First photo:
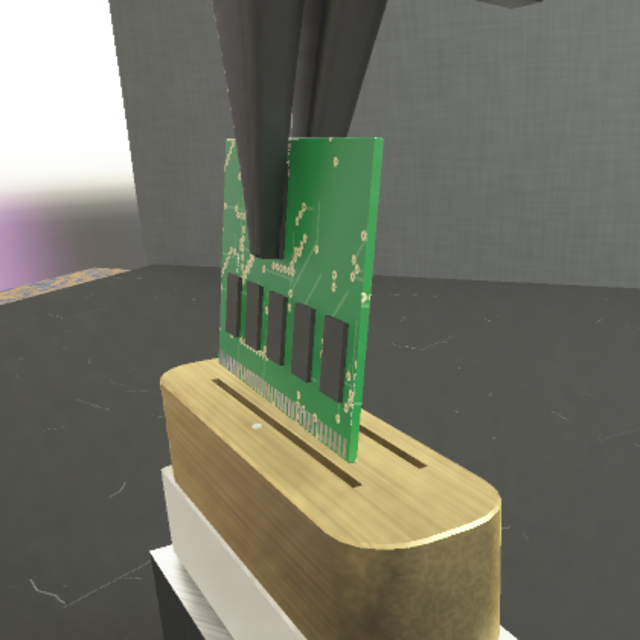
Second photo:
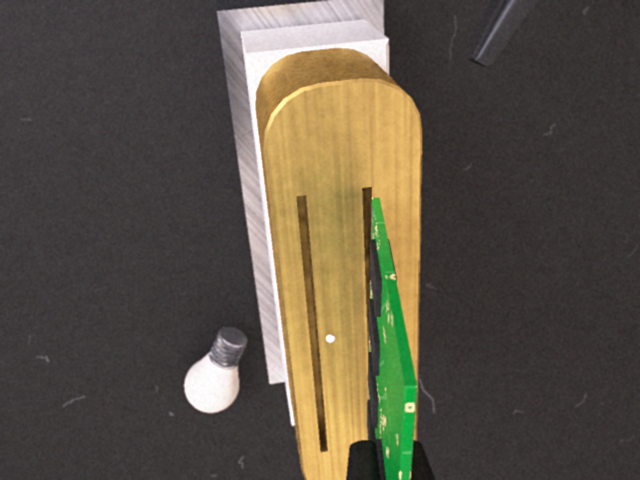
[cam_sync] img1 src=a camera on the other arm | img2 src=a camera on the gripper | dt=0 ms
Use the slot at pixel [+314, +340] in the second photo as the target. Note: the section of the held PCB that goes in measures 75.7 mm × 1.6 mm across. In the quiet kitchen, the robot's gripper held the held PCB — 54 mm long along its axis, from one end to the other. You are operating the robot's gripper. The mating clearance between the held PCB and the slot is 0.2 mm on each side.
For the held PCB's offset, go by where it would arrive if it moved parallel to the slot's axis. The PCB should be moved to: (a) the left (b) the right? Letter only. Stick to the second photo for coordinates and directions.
a
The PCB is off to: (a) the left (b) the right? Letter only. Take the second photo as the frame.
b
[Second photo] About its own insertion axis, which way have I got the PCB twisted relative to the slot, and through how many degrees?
Clockwise, through 2 degrees.
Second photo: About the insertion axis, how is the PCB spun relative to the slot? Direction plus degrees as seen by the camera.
CW 2°
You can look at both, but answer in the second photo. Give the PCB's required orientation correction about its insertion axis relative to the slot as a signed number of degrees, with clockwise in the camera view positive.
-2°
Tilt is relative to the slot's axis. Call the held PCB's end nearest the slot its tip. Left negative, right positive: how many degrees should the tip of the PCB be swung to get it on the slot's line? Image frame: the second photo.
-9°
